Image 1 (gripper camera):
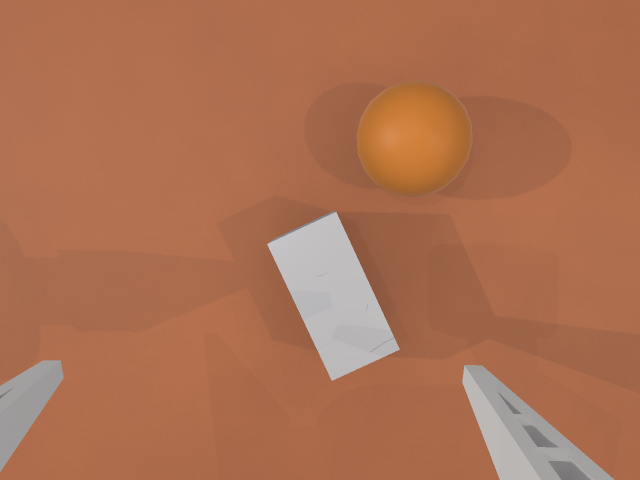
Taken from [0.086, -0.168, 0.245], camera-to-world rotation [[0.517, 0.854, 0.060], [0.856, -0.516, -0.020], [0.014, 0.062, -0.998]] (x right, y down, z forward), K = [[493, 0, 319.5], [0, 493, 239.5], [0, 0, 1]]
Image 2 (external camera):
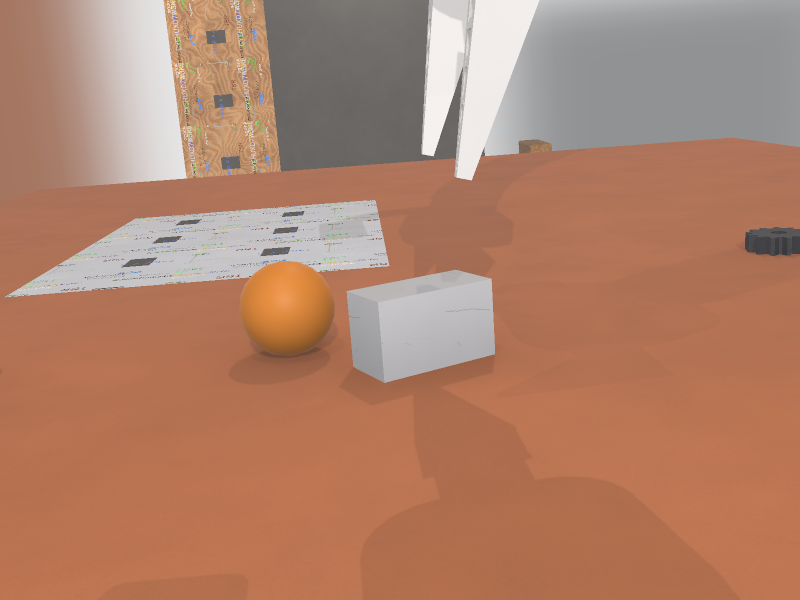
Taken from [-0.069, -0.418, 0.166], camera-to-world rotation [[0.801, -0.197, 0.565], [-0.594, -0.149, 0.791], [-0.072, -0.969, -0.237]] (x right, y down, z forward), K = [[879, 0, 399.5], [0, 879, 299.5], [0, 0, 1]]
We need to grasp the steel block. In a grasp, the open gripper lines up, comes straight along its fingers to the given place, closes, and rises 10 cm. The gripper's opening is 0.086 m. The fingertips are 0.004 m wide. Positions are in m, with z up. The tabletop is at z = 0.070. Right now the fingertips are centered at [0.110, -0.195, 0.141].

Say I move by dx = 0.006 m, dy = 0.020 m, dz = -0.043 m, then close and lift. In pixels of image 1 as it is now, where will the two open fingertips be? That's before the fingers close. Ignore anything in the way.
[202, 305] and [488, 308]

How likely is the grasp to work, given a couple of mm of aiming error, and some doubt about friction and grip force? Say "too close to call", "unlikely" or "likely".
too close to call

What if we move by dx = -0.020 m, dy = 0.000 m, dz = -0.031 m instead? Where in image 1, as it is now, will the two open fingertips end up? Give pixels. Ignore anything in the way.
[78, 270] and [392, 275]

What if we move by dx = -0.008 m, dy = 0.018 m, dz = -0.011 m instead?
[133, 286] and [498, 291]
